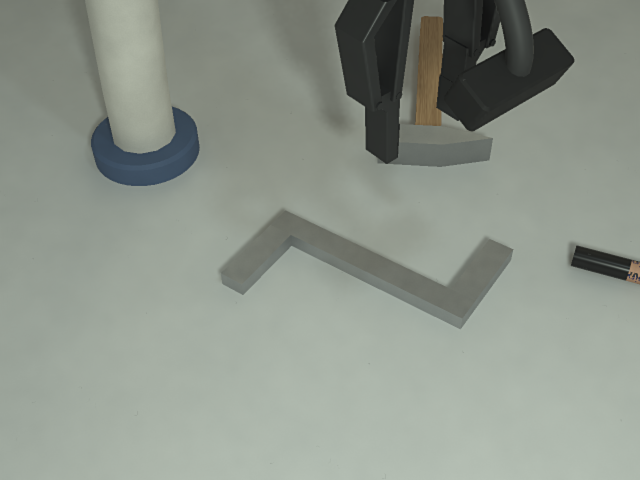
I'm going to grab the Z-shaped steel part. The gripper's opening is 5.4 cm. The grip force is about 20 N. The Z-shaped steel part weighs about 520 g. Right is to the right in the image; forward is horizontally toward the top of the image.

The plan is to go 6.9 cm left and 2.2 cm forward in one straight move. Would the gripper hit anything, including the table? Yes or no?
No
